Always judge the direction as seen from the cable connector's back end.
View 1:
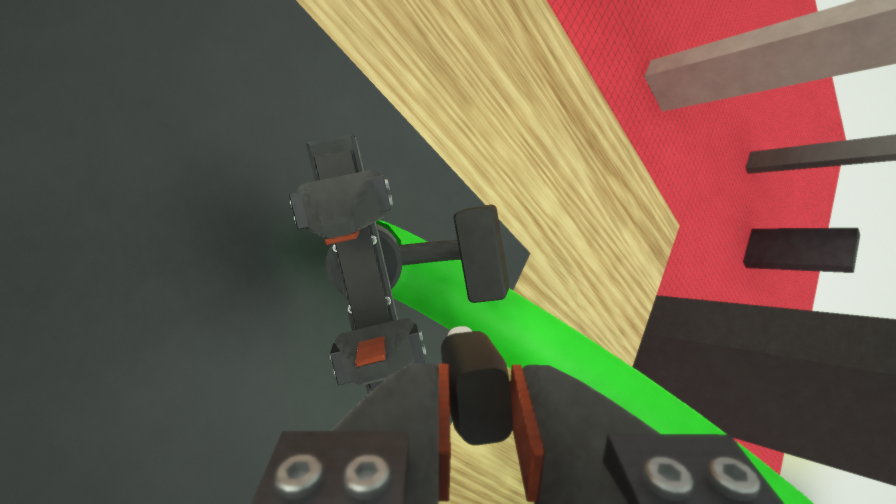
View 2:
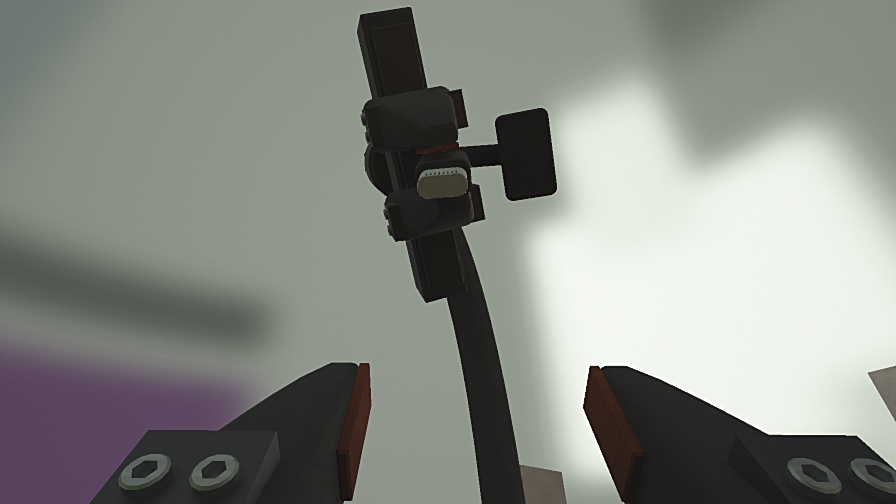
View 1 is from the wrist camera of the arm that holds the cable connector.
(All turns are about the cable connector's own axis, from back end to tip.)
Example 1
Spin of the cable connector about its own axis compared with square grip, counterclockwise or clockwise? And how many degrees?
counterclockwise, 6.1 degrees
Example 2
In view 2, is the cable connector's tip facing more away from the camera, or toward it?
toward
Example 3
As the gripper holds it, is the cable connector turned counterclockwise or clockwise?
counterclockwise
